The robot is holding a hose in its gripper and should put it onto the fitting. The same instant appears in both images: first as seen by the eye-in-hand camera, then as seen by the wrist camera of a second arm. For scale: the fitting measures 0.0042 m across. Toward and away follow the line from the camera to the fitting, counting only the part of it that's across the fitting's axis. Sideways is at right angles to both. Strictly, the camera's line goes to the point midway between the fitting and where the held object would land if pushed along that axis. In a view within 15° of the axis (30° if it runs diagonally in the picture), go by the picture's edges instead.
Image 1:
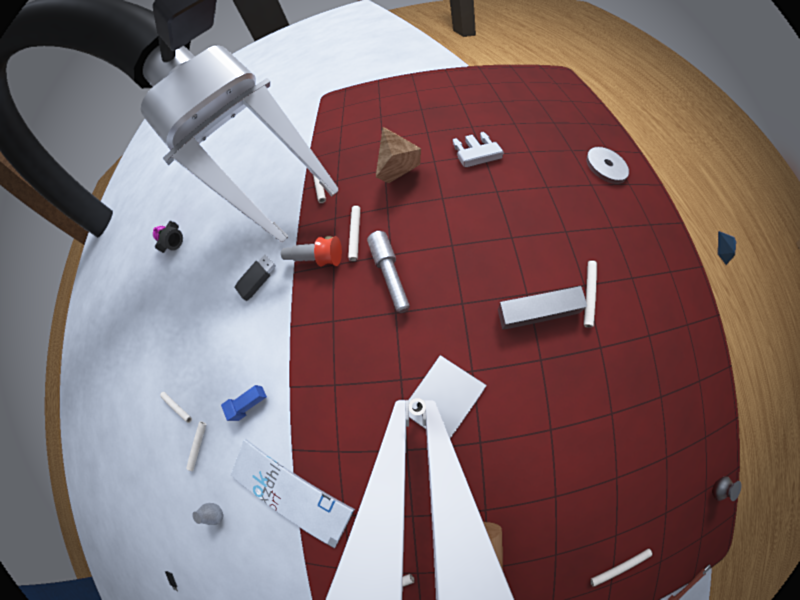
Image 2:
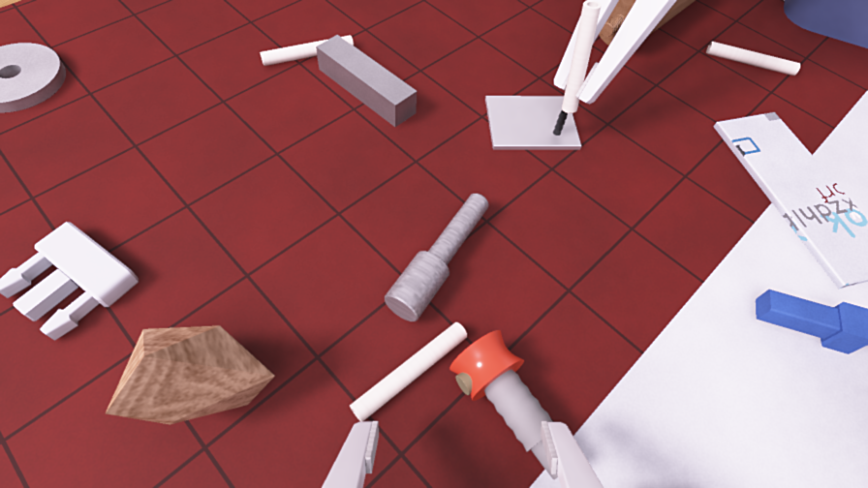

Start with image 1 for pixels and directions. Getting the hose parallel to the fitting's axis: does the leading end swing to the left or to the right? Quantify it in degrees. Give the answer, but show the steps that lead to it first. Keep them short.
Leading end at x=415, y=404
30 mm back along its center line: x=416, y=405
If it were straight, that would be at x=406, y=404
The difference has a component of 9.3 px to the right
At about 2.07 px/mm, that's 9.3 / 2.07 = 4.5 mm
Its back end leans asin(4.5 / 30) = 9° that way, so its leading end points to the left
So: Right, 9°
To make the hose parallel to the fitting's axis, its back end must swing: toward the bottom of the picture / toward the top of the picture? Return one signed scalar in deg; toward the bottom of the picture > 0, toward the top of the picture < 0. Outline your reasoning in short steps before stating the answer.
Leading end at x=415, y=404
30 mm back along its center line: x=416, y=405
If it were straight, that would be at x=406, y=404
The difference has a component of 1.5 px toward the bottom of the picture
At about 2.05 px/mm, that's 1.5 / 2.05 = 0.7 mm
Its back end leans asin(0.7 / 30) = 1° that way, so its leading end points toward the top of the picture
So: -1
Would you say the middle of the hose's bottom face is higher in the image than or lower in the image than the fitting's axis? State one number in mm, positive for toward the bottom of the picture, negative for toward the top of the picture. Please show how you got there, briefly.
Leading end at x=415, y=404, fitting at x=419, y=405
Gap along the axis ≈ 3.4 mm
Pushed straight on, it lands at x=415, y=404
Its miss has a component of 0.2 px toward the top of the picture
Scale that way ≈ 1.67 px/mm
Offset = 0.2 / 1.67 = 0.1 mm
So: -0.1
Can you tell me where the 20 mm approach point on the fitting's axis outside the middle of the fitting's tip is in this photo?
x=414, y=404
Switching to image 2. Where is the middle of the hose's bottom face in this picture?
x=569, y=109
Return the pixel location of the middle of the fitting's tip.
x=564, y=111
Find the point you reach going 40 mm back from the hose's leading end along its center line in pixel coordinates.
x=587, y=28
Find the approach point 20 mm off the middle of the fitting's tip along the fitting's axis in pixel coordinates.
x=576, y=78
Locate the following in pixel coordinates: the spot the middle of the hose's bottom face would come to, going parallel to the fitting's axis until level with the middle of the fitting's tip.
x=567, y=114
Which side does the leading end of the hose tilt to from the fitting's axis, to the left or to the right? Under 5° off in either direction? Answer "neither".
Right
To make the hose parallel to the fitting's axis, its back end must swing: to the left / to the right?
Right
